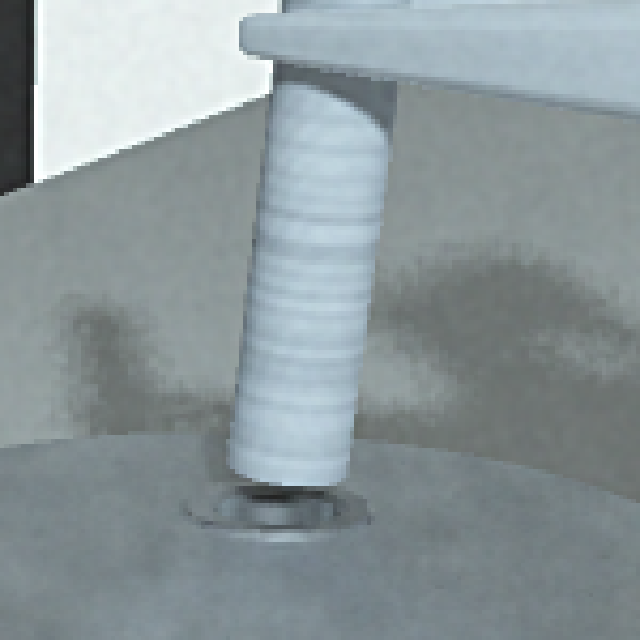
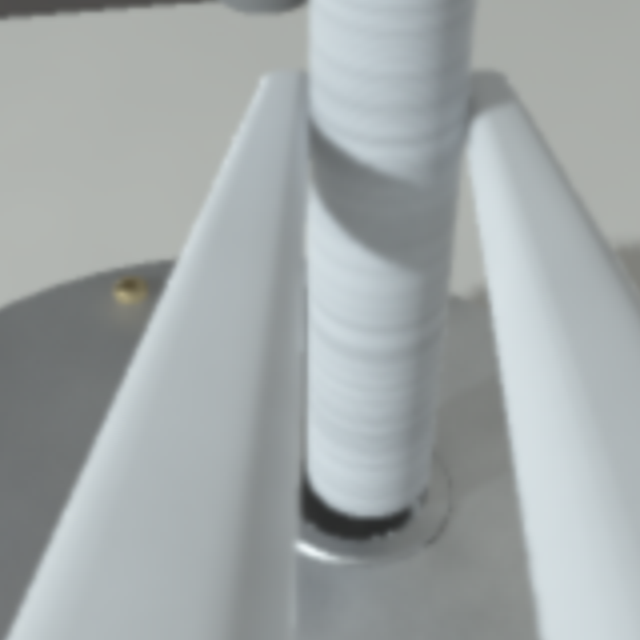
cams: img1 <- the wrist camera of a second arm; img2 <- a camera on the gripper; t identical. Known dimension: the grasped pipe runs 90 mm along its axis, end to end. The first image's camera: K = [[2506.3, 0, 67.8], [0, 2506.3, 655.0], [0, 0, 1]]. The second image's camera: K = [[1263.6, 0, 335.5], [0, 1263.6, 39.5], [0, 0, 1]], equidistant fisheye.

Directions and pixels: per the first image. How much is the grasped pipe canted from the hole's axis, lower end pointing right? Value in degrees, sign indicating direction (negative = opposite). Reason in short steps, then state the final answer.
Lower end at [286, 467]
30 mm back along its center line: [317, 222]
If it were straight, that would be at [297, 219]
The difference has a component of 20.6 px right
At about 8.59 px/mm, that's 20.6 / 8.59 = 2.4 mm
Its top leans asin(2.4 / 30) = 5° that way, so its lower end points left
=> -5
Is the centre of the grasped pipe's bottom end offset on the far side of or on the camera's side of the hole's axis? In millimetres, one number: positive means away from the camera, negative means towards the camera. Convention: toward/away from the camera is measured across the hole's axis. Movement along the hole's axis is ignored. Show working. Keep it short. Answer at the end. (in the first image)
The first image: lower end at [286, 467], hole at [277, 504]
The second image: lower end at [369, 467], hole at [358, 488]
Let g be the gap along the axis, d the offset away from the first image's camera, and s the offset to the right in the first image
s ≈ 1.0 mm
In the first image it looks 4.5 mm out along the axis: 0.96 g + 0.28 d = 4.5
In the second image it looks 1.2 mm across the axis (right is positive): 0.86 d + 0.51 s = 1.2
Solving: g = 4.5 mm, d = 0.8 mm
=> 0.8
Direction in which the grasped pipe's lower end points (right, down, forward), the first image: [-0.09, 0.92, 0.38]
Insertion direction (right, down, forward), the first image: [-0.01, 0.94, 0.34]
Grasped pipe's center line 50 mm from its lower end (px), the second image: [386, 141]
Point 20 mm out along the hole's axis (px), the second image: [362, 372]
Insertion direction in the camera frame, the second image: [-0.01, 0.88, 0.47]
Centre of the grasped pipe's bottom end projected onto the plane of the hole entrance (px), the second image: [368, 492]
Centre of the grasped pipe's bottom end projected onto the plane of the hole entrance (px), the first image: [285, 502]
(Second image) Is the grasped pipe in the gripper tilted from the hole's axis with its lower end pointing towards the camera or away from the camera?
Away
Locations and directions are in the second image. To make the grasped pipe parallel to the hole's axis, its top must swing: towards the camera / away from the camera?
Away
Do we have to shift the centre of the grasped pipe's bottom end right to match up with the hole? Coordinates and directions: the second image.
No
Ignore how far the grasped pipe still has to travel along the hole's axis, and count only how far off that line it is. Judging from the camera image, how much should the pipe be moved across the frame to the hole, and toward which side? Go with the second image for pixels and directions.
1.2 mm toward the left
